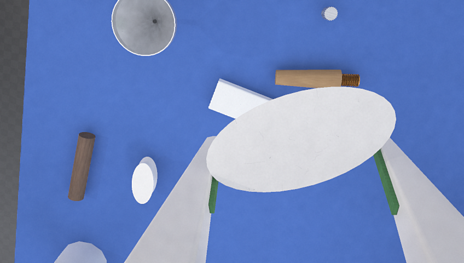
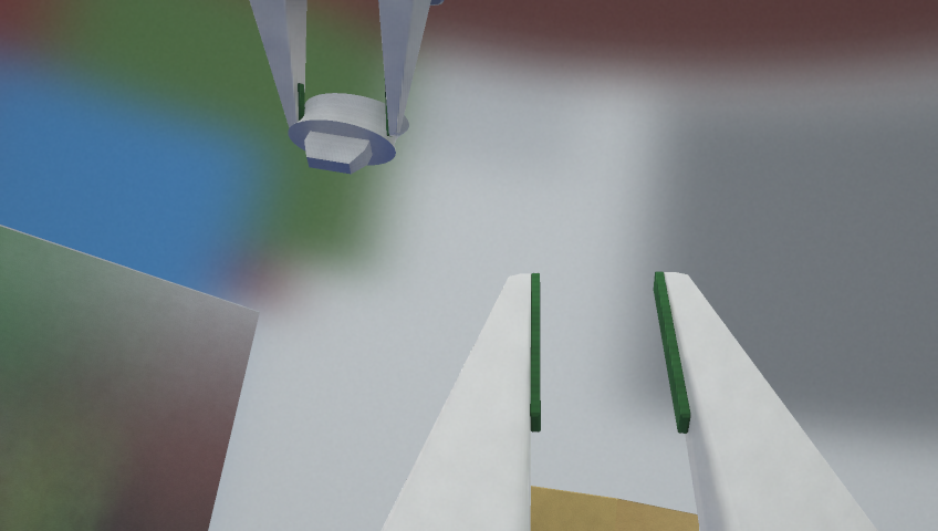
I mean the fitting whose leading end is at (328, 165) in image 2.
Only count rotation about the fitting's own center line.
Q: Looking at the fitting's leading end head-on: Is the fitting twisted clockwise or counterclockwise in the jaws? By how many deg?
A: Clockwise, 16°

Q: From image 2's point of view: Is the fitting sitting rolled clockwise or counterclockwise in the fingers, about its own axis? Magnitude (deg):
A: Clockwise, 16°

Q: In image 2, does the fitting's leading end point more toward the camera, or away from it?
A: Toward
